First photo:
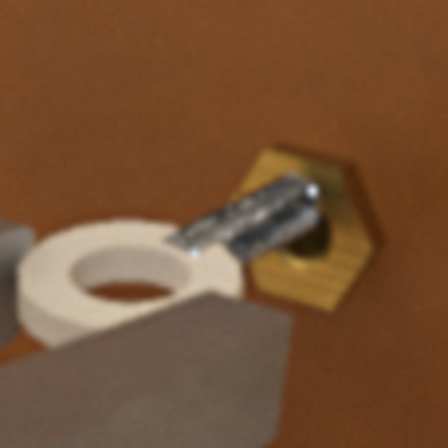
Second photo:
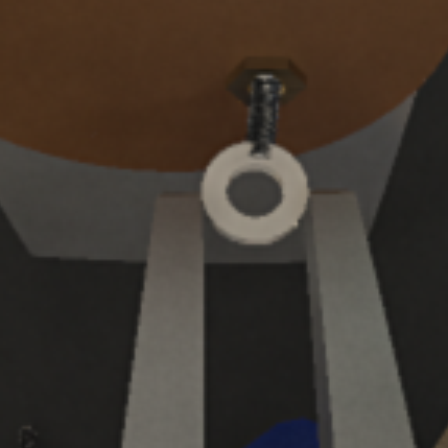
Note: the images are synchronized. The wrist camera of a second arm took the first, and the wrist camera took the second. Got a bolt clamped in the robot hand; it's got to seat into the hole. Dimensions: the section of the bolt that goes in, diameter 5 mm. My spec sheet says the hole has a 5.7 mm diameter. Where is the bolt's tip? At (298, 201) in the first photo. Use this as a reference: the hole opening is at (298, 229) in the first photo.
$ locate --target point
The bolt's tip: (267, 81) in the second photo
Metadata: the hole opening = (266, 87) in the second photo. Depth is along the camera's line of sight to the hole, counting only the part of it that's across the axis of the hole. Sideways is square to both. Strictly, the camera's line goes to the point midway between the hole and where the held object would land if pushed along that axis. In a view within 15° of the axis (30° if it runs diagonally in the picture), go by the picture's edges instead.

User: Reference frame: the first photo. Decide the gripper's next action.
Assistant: Swing the bolt's tail end 8 degrees toward the viewer, pivoting on its tip. Shift the bolt 0.0020 m toward the bottom of the picture and 0.0016 m away from the viewer. Then push it straight in.
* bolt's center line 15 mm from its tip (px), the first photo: (174, 267)
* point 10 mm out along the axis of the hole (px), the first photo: (229, 268)
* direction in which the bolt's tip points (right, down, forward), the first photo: [0.61, -0.24, 0.76]
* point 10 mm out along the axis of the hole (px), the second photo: (267, 138)
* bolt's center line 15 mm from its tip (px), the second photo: (258, 163)
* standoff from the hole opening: 0.0005 m
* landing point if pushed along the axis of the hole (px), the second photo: (267, 79)
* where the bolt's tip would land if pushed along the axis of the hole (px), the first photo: (301, 200)
